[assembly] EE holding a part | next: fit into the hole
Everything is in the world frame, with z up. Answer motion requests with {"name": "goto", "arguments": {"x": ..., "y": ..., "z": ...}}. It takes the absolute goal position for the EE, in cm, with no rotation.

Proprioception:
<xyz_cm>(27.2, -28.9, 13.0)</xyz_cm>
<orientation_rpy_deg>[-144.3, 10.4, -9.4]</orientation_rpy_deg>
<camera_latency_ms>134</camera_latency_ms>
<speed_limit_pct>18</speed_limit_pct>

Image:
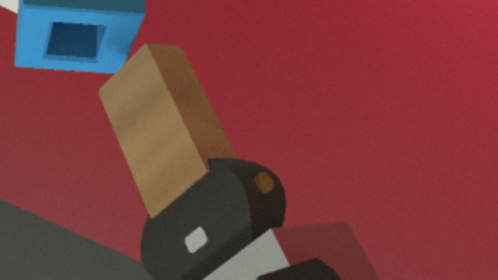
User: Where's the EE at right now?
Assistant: (27.2, -28.9, 13.0)
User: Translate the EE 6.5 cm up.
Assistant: {"name": "goto", "arguments": {"x": 27.2, "y": -28.9, "z": 19.5}}
